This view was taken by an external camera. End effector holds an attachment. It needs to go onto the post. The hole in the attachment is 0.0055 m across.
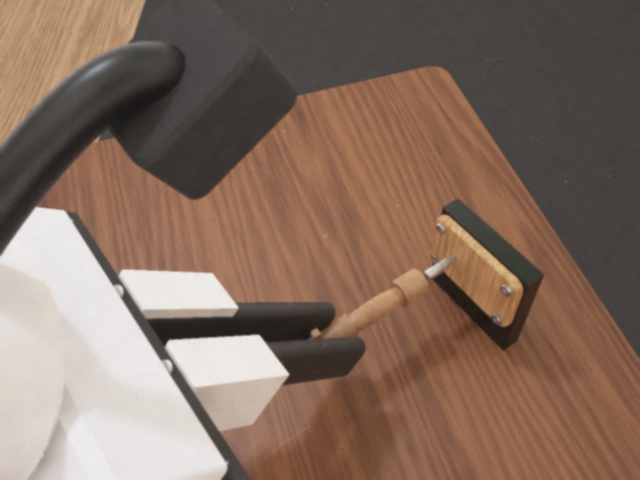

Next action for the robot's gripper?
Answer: It's lined up and straight, so slide it straight on.

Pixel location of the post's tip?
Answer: [425, 277]

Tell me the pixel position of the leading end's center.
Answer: [420, 280]

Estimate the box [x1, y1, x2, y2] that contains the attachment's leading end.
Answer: [410, 268, 429, 293]

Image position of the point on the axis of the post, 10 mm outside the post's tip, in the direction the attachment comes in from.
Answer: [409, 287]

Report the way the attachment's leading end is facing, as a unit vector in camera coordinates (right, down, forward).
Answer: [0.81, -0.48, 0.34]

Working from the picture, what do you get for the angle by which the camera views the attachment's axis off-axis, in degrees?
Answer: 65 deg

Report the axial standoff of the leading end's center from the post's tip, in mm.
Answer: 3.1 mm

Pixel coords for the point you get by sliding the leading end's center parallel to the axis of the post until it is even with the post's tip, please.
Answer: [425, 277]

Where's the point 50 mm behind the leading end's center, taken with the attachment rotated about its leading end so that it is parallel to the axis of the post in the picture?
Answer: [336, 335]
